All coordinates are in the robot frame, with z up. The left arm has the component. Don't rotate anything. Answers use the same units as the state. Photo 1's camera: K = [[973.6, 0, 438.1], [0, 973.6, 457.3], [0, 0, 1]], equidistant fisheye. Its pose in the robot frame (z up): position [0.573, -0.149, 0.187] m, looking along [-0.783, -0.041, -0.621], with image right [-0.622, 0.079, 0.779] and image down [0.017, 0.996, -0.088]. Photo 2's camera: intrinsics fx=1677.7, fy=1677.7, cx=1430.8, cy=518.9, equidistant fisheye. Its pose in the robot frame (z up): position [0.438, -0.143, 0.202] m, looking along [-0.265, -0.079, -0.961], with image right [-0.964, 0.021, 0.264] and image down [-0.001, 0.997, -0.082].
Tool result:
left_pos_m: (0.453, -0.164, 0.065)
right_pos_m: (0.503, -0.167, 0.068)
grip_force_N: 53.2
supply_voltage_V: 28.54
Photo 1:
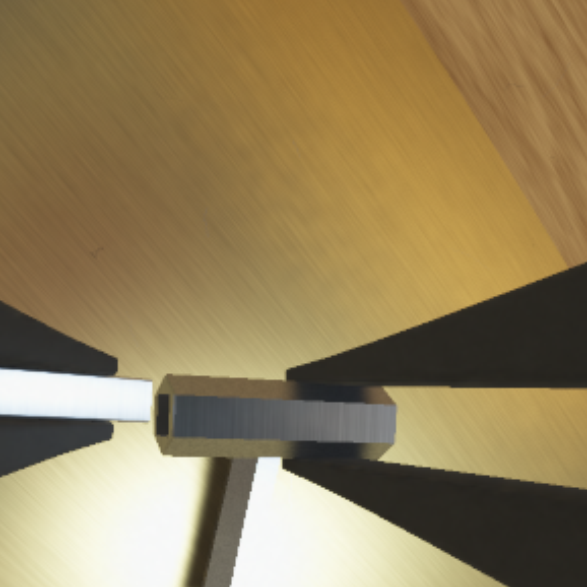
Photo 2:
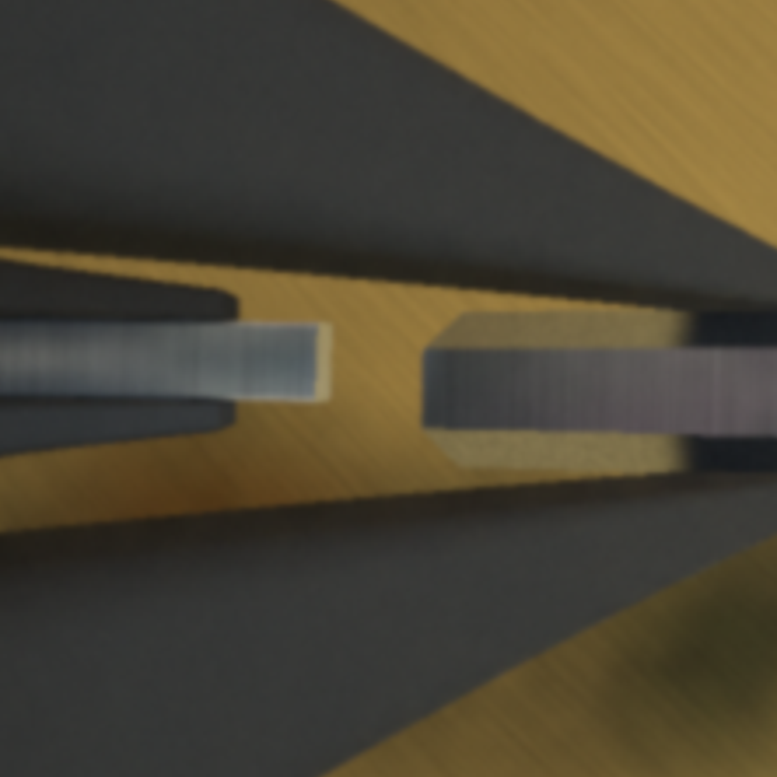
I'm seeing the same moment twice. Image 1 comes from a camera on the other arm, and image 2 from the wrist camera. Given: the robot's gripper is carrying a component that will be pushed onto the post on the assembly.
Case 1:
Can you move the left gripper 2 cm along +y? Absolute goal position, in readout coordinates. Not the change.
(0.453, -0.144, 0.065)

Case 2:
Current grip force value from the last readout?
53.2 N
